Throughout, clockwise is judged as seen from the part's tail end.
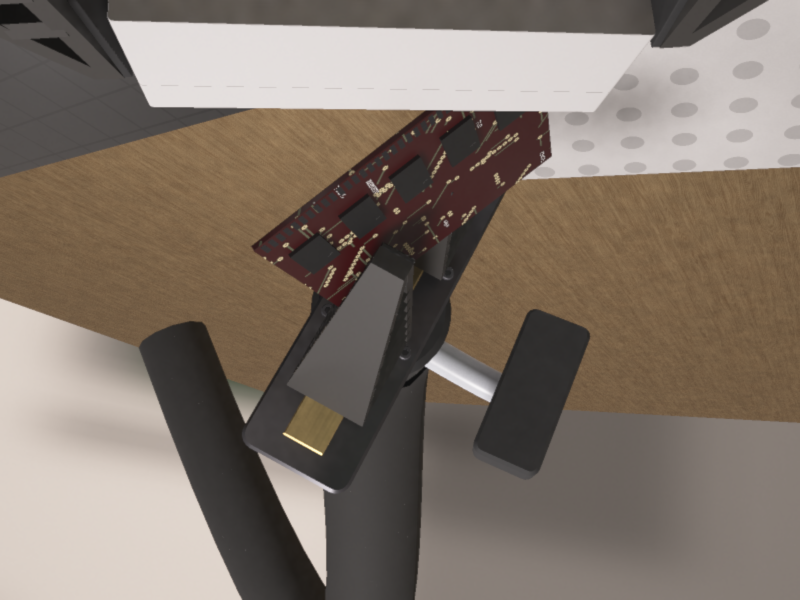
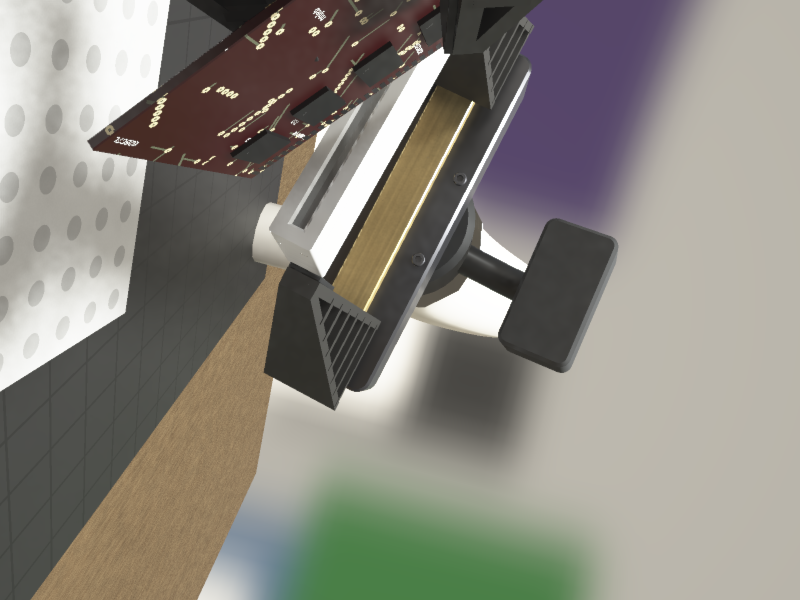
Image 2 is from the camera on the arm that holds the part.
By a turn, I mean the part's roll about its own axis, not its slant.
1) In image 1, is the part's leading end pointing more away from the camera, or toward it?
Toward
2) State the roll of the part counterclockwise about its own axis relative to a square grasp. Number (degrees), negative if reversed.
29
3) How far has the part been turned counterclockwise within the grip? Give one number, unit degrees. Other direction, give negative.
29
